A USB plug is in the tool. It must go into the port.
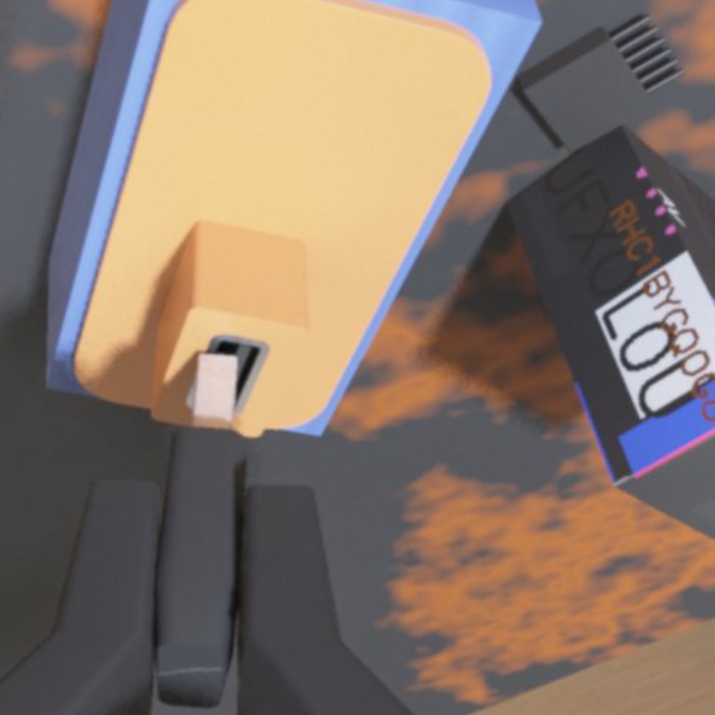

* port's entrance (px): (227, 375)
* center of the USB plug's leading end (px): (216, 386)
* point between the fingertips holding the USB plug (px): (200, 542)
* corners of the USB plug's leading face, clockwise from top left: (199, 352), (237, 355), (233, 418), (197, 416)
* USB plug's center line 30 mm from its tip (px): (194, 621)
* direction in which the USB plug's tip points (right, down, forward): [0.05, -0.65, 0.76]
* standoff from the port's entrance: 1 mm
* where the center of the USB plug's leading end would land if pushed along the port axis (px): (216, 377)
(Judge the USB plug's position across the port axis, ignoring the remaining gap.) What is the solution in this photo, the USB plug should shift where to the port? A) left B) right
B
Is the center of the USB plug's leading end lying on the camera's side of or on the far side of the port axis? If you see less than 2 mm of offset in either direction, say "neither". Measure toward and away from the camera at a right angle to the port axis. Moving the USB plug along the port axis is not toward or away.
neither
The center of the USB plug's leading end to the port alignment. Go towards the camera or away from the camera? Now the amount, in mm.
0 mm
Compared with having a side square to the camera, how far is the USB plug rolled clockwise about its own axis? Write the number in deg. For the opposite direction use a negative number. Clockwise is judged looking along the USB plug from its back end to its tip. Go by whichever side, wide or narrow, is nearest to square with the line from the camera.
-2
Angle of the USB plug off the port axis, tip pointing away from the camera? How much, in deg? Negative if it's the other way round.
1
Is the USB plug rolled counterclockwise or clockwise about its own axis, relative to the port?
counterclockwise
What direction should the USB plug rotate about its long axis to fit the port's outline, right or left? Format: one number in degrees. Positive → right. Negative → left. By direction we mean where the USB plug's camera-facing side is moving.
13
